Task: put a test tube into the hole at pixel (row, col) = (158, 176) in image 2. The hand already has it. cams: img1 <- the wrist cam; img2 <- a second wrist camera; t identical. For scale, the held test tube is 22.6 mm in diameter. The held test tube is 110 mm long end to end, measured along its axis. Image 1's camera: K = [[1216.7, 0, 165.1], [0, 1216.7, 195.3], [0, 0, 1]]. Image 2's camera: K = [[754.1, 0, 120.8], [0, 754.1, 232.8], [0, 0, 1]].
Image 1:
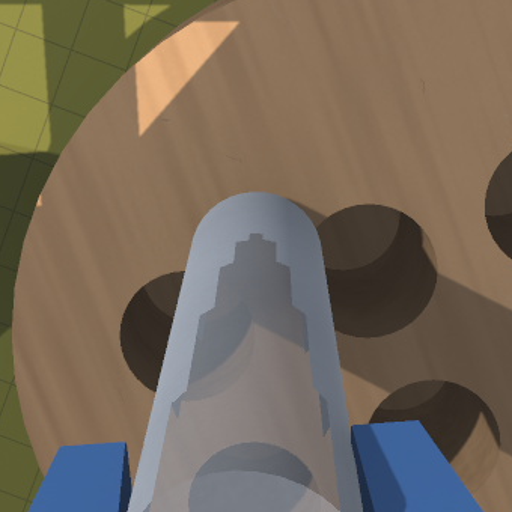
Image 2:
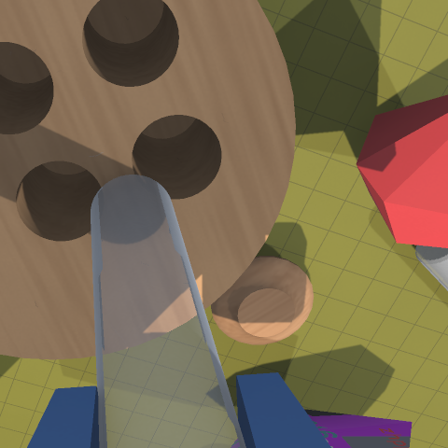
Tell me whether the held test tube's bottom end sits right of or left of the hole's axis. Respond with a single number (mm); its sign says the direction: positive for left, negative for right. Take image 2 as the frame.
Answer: +14
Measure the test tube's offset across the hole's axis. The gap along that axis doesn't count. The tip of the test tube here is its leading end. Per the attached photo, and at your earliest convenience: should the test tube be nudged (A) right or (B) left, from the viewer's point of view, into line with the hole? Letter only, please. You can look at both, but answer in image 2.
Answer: A
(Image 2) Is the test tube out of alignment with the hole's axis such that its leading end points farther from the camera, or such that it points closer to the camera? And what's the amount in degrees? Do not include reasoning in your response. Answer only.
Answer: Farther, 2 degrees
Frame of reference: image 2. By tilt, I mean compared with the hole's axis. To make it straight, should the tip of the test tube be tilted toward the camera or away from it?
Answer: The tip should be tilted 2° toward the camera.
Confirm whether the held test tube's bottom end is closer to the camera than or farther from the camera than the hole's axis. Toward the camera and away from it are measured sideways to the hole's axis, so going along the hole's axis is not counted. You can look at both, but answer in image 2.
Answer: Farther
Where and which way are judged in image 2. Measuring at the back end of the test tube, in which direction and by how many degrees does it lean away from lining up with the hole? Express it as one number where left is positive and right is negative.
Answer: -2°
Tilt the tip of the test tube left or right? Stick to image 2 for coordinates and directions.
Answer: Right
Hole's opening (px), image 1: [187, 336]
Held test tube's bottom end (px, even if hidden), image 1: [256, 253]
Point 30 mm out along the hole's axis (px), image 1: [179, 394]
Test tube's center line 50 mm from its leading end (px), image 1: [252, 353]
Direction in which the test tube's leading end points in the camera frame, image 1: [0.08, -0.22, 0.97]
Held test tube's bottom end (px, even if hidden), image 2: [131, 212]
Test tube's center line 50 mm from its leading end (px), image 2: [146, 302]
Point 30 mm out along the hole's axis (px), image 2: [188, 204]
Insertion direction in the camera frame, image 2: [-0.03, -0.45, 0.89]
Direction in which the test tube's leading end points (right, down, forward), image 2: [-0.05, -0.41, 0.91]
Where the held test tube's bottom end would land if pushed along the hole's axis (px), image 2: [131, 211]
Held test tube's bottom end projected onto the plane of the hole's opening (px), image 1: [256, 253]
